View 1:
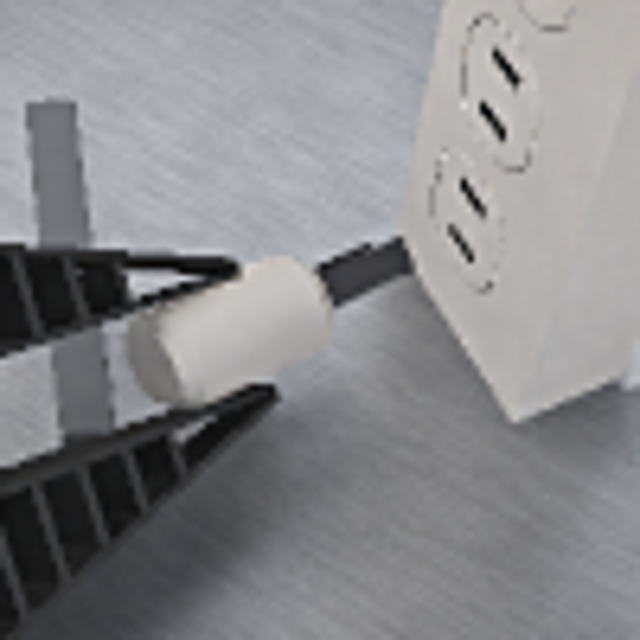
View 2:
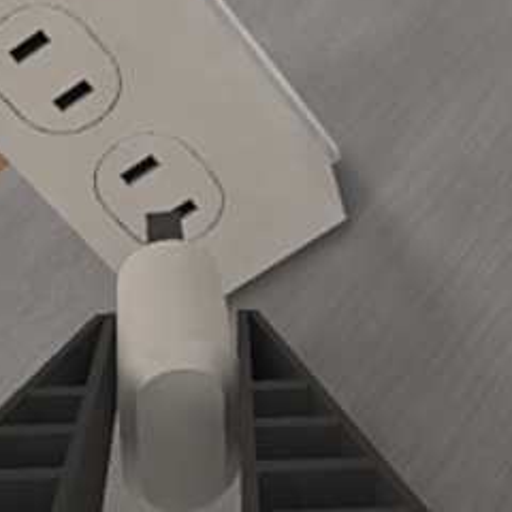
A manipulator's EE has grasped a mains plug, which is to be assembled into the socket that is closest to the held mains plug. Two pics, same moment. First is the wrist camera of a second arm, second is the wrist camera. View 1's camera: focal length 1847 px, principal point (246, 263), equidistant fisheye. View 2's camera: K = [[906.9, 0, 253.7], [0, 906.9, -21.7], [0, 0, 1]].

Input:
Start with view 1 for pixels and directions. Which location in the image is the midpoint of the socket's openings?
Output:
(466, 221)

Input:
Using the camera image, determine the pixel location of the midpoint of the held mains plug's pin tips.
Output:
(392, 255)

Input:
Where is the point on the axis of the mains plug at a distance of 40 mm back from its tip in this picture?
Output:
(191, 350)

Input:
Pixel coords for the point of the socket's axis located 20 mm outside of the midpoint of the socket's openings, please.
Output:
(366, 258)

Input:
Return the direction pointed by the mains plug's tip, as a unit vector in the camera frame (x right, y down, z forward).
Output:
[0.85, -0.39, 0.35]

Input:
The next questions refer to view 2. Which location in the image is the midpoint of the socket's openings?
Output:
(159, 192)

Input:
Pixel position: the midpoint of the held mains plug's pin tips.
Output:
(164, 244)

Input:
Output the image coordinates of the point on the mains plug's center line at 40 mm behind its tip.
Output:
(178, 402)

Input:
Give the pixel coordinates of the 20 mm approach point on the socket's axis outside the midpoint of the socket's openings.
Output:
(156, 255)

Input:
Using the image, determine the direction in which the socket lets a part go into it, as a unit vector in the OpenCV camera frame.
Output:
[-0.07, -0.34, 0.94]

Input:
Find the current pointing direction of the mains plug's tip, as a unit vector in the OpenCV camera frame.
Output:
[-0.14, -0.29, 0.95]

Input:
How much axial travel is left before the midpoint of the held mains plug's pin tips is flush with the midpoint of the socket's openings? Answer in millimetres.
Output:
15 mm

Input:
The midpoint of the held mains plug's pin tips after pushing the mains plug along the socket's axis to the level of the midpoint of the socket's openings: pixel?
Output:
(165, 199)

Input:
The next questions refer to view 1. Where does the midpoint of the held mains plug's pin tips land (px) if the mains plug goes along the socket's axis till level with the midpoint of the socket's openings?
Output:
(464, 228)

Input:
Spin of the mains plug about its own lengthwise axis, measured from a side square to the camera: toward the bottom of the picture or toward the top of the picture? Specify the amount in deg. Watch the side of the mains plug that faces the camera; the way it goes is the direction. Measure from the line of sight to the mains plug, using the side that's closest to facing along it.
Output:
Hard to tell from this view: somewhere between 0 degrees and 37 degrees down. A closer look or another angle would help.

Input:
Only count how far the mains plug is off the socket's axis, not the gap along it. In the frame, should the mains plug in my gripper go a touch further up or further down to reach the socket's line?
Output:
up

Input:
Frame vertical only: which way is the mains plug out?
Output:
Toward the bottom

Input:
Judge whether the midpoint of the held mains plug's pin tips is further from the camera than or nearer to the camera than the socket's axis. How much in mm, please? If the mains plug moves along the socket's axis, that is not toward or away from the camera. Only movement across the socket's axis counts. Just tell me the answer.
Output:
further, 2 mm

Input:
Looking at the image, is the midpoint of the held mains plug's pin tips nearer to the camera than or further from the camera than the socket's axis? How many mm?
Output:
further, 2 mm

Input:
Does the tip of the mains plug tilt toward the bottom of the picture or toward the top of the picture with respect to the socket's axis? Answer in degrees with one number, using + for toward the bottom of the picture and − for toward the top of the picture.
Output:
-5

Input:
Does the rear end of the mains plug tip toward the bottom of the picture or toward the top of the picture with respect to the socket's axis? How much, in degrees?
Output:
down, 5 degrees

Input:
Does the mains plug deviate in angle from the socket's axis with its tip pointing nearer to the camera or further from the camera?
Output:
further

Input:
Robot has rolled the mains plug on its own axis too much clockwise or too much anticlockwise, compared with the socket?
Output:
clockwise

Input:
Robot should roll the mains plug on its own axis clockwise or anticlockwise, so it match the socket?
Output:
anticlockwise

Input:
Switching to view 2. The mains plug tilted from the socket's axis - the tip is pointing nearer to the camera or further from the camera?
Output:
further
